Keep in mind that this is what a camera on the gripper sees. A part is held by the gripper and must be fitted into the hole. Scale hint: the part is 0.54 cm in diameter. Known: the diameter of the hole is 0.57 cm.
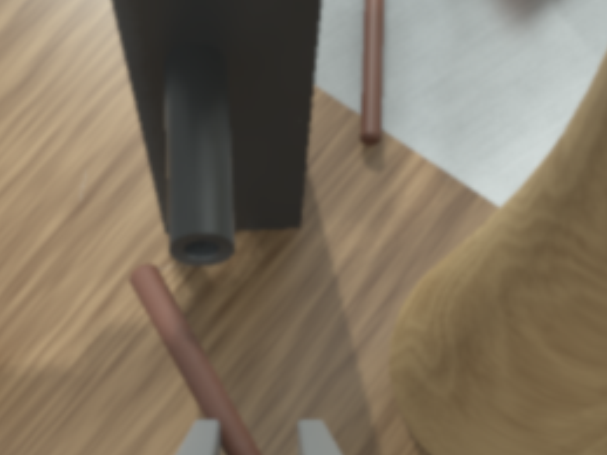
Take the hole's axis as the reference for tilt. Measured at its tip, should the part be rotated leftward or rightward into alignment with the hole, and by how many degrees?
Rightward, 27°

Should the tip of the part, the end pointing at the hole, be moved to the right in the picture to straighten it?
Yes

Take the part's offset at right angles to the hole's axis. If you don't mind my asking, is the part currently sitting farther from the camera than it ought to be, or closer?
farther

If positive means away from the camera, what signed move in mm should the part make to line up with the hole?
-2.9 mm

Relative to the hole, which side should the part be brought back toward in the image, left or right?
Right

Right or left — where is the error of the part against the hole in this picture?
Left

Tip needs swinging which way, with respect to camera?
Away from the camera.

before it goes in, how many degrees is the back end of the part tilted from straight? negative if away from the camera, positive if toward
-4°

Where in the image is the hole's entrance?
(202, 250)

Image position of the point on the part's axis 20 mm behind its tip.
(197, 371)

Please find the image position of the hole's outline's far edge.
(201, 258)

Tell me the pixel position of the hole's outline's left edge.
(185, 250)

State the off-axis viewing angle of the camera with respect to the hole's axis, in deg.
61

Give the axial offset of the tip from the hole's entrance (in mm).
2.2

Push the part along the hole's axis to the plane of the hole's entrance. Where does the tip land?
(140, 258)

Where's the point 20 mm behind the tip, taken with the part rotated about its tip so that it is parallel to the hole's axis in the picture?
(143, 382)
